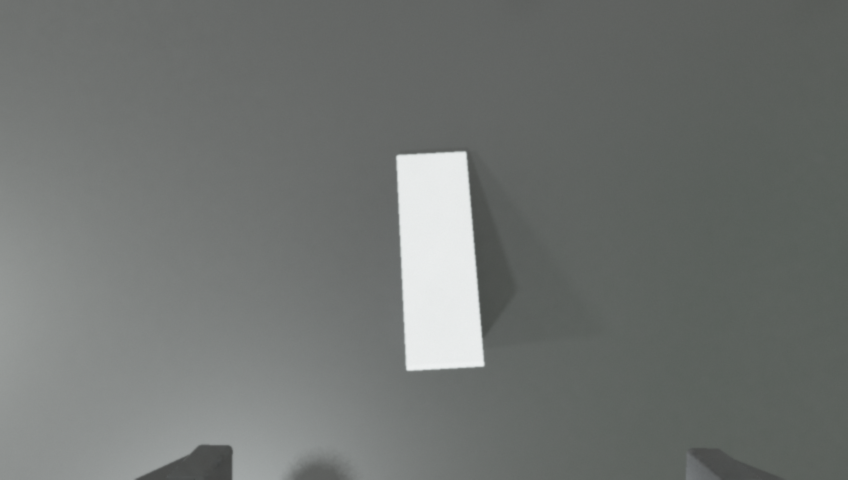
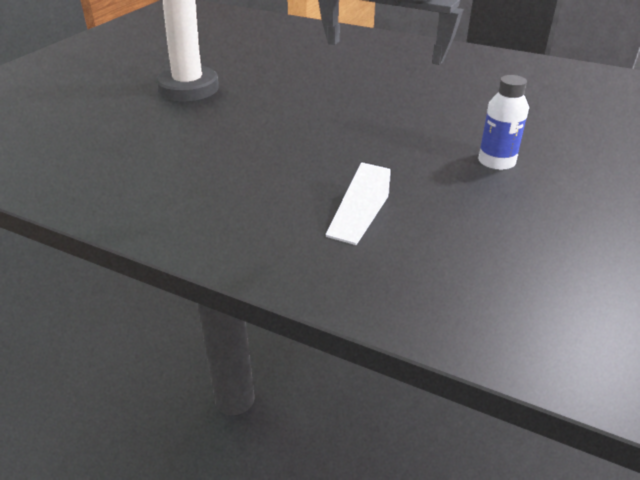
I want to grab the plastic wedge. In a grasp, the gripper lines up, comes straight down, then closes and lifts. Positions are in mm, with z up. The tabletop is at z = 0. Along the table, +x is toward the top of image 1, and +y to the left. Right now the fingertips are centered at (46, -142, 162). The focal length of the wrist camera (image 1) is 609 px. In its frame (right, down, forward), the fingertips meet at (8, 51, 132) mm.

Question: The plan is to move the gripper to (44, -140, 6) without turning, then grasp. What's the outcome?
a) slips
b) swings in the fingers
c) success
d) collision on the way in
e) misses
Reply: c

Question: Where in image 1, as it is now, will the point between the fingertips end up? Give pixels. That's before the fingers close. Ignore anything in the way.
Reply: (432, 344)
